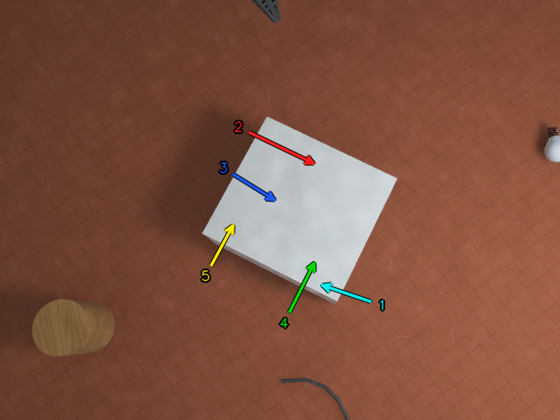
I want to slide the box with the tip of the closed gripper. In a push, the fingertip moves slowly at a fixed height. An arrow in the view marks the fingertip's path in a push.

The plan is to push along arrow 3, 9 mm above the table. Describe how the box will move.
It slides along with almost no turn.

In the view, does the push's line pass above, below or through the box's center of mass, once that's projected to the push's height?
Through it

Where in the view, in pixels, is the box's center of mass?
(302, 213)

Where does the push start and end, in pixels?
From (233, 174) to (274, 199)
